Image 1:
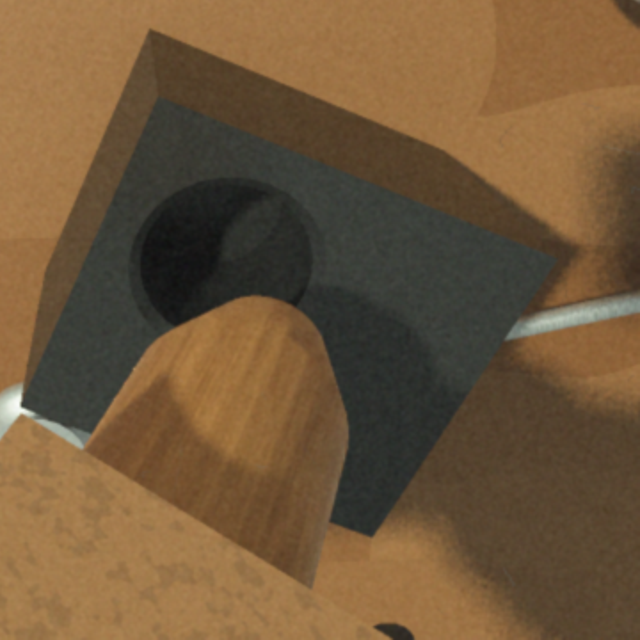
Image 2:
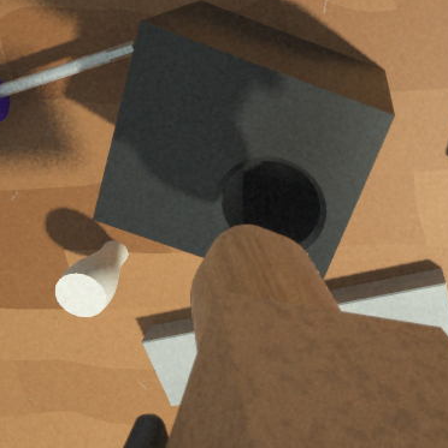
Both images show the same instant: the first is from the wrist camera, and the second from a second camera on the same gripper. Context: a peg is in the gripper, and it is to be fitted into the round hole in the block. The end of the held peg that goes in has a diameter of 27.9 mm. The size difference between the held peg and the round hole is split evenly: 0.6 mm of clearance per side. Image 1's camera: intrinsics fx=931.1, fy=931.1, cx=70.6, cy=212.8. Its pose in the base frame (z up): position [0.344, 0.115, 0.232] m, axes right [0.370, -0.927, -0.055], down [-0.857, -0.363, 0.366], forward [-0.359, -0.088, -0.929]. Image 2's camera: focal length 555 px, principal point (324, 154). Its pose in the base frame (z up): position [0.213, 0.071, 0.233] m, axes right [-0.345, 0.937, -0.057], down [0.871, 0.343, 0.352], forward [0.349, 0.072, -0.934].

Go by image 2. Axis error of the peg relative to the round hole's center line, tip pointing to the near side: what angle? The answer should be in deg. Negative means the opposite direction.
-10
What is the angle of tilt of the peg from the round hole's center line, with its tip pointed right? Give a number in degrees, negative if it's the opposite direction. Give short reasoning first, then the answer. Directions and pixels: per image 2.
Tip at (243, 256)
50 mm back along its center line: (290, 392)
If it were straight, that would be at (184, 417)
The difference has a component of 92.4 px right
At about 6.11 px/mm, that's 92.4 / 6.11 = 15.1 mm
Its back end leans asin(15.1 / 50) = 18° that way, so its tip points left
Answer: -18
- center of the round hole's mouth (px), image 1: (227, 270)
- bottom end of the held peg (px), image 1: (264, 350)
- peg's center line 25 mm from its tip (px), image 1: (217, 456)
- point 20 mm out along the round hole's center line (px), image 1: (240, 327)
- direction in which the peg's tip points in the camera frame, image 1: [0.39, -0.38, 0.83]
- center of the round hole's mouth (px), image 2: (269, 209)
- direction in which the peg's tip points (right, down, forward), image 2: [-0.29, -0.28, 0.92]
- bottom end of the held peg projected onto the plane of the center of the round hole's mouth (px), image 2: (260, 209)
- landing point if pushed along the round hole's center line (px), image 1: (242, 271)
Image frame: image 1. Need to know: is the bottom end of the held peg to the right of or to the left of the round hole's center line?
right
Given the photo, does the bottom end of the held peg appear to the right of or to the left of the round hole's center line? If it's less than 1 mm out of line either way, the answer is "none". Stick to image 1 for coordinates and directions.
right
